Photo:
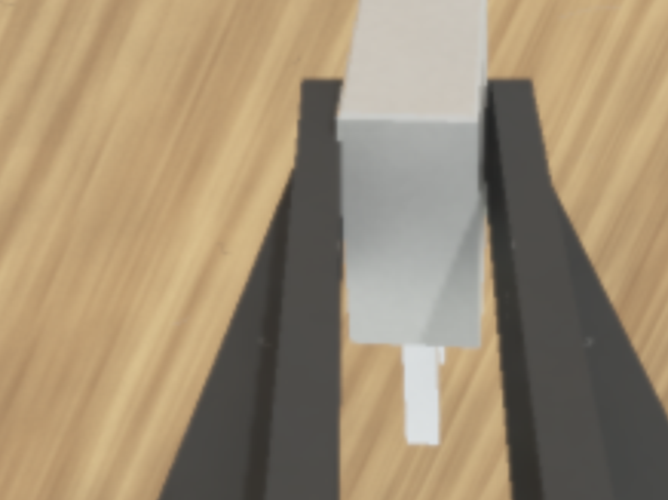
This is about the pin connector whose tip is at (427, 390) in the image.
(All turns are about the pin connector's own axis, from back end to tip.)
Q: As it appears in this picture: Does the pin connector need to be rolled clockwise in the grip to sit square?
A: no
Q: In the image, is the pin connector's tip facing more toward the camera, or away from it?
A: away
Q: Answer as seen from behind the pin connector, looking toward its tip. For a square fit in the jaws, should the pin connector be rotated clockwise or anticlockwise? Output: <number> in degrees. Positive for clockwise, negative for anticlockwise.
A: -5.8
